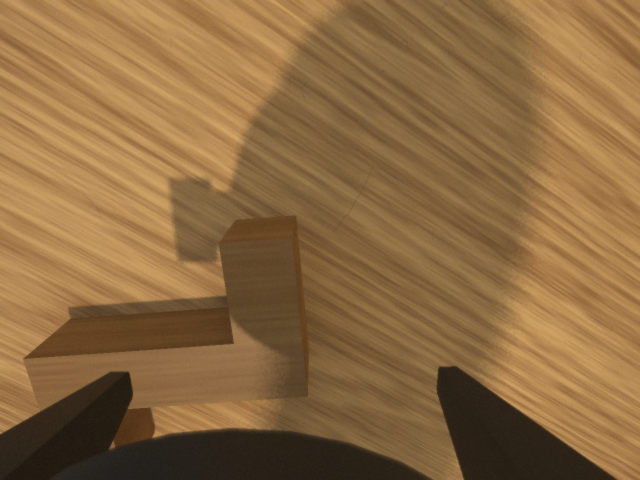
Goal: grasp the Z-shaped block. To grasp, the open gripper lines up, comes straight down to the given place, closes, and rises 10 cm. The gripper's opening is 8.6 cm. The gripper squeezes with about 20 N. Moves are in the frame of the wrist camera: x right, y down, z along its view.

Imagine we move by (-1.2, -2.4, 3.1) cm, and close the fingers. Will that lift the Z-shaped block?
No

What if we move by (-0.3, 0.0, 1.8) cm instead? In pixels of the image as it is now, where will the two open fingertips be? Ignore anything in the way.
(149, 363) and (413, 359)

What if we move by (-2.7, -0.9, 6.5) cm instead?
(136, 310) and (332, 307)
